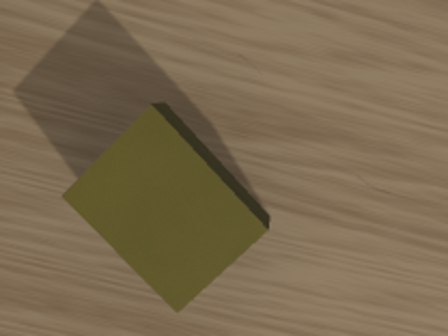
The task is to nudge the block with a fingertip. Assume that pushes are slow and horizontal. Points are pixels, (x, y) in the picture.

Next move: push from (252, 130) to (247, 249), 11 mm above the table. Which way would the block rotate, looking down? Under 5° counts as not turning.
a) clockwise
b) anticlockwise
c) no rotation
a
